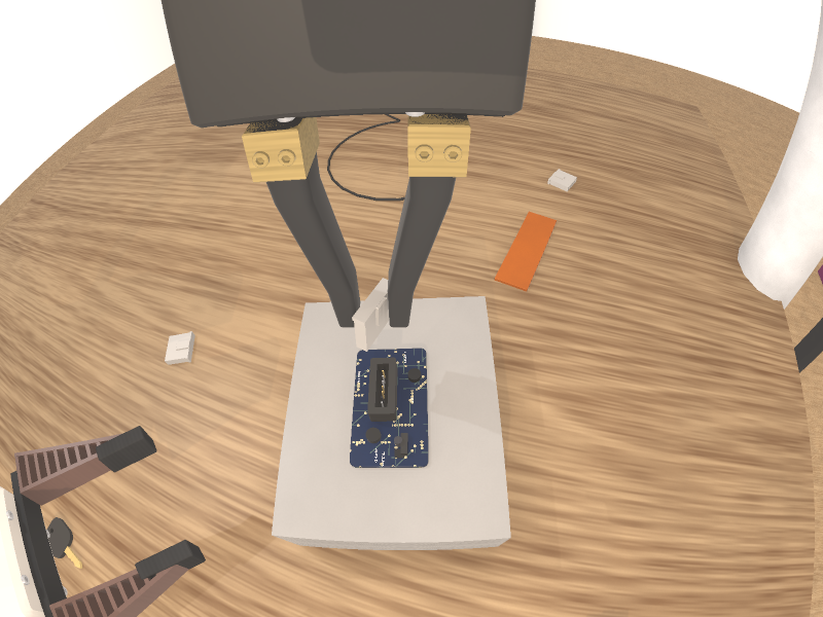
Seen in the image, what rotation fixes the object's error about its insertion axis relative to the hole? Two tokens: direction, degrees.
anticlockwise 27
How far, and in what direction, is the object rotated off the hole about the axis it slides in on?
27 degrees clockwise
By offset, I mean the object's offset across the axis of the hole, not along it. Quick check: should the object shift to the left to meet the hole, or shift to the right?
It should shift to the left.
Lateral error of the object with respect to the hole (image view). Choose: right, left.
Right
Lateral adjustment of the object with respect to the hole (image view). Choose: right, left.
Left
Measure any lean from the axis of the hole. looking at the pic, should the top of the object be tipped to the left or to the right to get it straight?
left
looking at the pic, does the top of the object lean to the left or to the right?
right
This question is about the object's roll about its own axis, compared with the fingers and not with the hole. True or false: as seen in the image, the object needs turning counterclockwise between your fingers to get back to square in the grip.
True
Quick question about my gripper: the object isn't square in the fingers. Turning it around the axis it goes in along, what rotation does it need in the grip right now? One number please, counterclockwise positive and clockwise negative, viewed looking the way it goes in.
27°
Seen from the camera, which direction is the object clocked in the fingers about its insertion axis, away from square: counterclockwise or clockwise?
clockwise
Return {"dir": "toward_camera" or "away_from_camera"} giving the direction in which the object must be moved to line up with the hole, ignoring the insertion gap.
{"dir": "toward_camera"}
